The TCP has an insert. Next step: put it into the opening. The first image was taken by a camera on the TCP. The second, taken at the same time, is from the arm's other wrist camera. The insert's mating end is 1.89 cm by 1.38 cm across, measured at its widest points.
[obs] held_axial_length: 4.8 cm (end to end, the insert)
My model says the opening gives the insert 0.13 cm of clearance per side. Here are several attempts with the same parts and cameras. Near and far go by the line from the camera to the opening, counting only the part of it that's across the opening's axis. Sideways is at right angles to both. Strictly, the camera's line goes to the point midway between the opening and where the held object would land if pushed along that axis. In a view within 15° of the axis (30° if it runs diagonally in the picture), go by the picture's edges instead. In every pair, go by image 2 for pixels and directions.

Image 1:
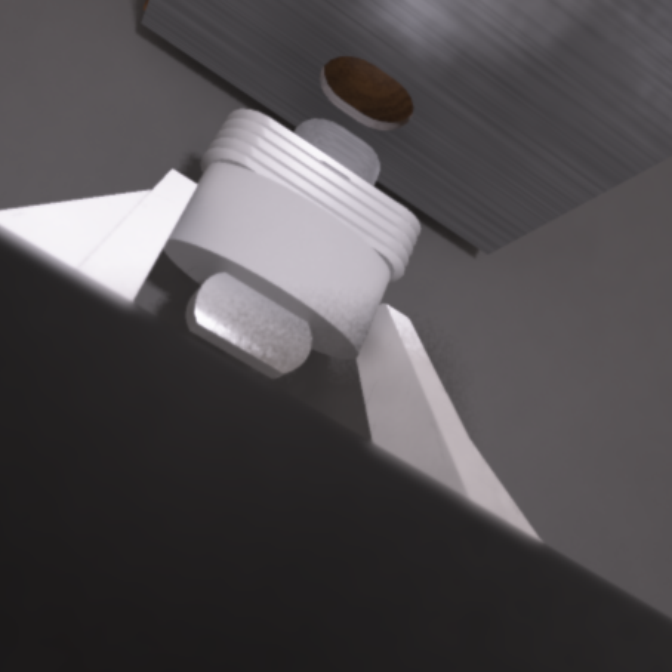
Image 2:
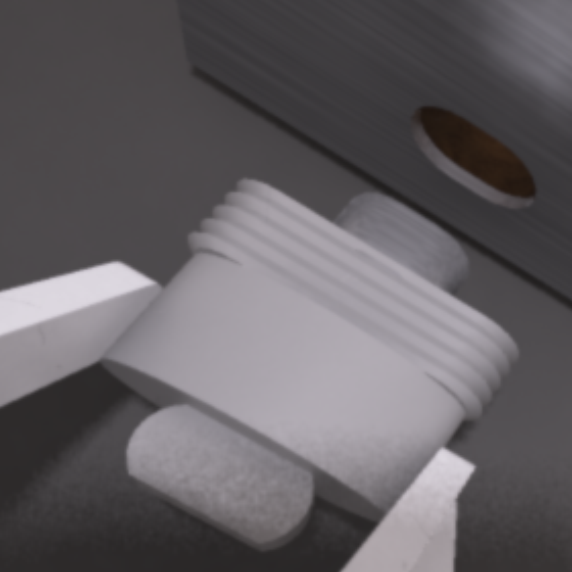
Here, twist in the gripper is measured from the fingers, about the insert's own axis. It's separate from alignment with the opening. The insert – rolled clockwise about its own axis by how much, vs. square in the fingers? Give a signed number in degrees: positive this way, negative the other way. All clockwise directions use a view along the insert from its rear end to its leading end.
0
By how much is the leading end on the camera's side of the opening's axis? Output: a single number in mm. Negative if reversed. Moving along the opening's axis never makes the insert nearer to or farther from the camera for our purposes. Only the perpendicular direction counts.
0
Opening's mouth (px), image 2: [473, 159]

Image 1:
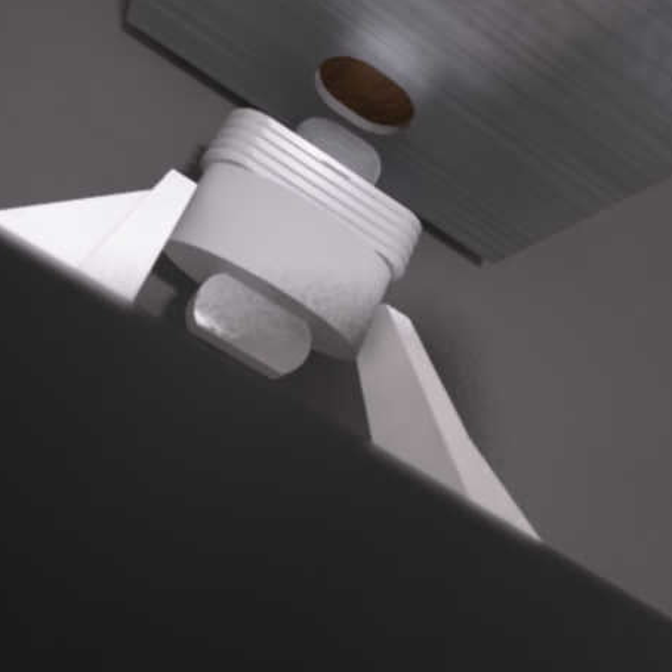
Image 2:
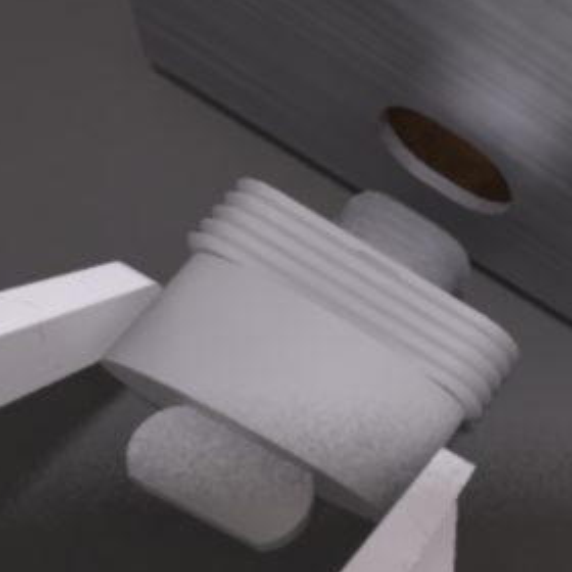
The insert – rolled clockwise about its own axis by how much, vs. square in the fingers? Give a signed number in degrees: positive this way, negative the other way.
0
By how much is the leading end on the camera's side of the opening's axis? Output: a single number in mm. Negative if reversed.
-6
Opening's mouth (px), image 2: [444, 162]

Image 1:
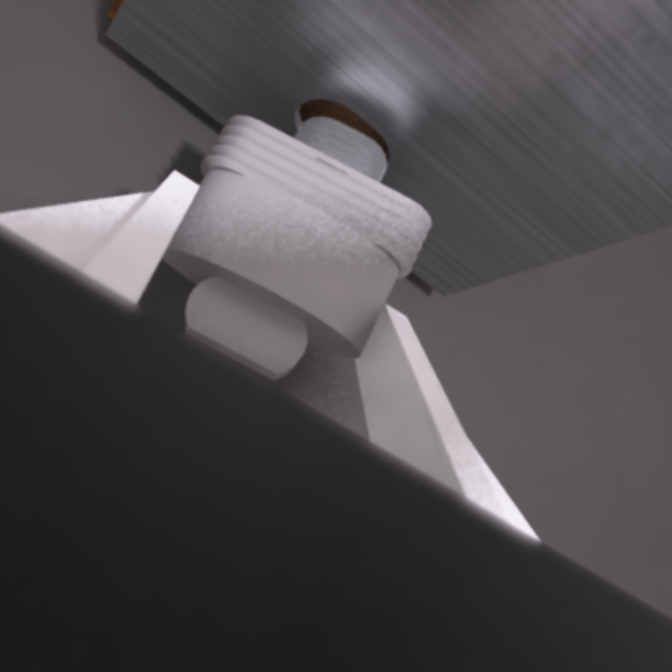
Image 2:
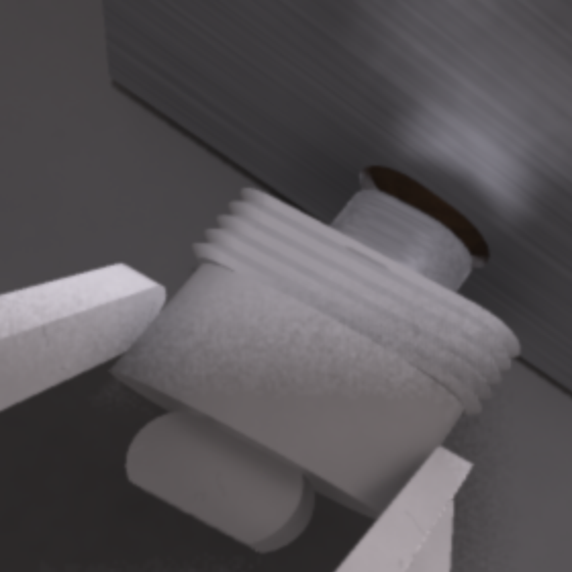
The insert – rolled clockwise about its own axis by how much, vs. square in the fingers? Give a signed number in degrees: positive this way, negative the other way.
-12
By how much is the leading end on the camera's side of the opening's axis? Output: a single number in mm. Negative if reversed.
3
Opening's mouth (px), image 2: [425, 219]

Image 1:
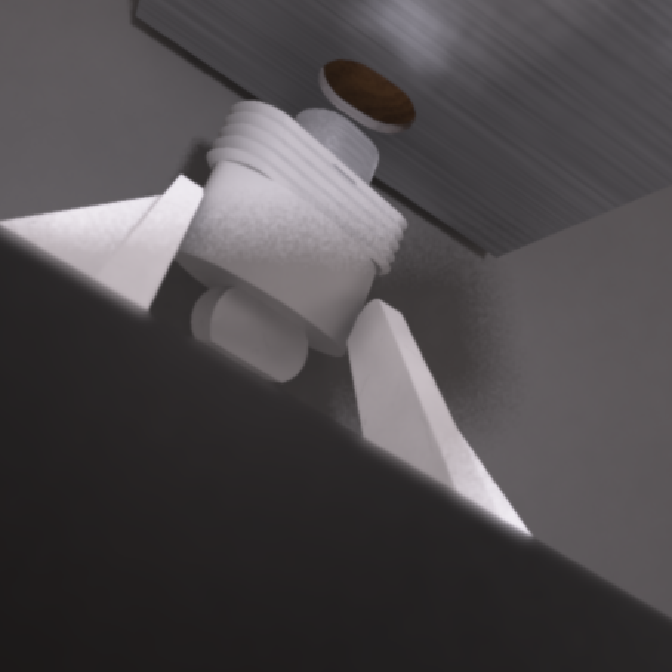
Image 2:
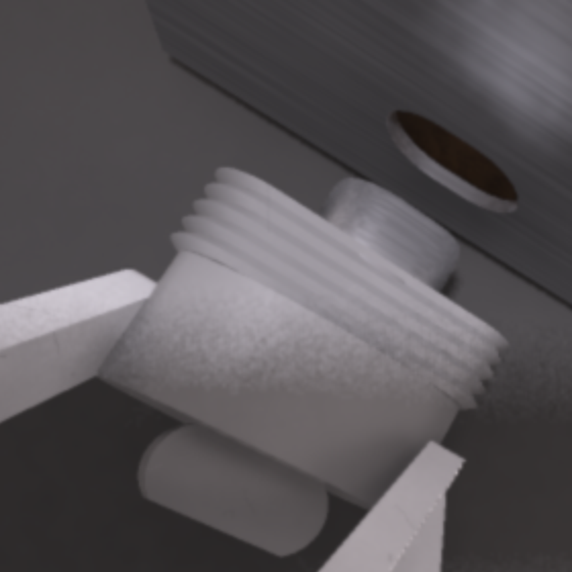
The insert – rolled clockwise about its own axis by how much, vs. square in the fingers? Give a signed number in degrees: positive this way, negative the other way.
21
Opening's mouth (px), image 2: [453, 163]
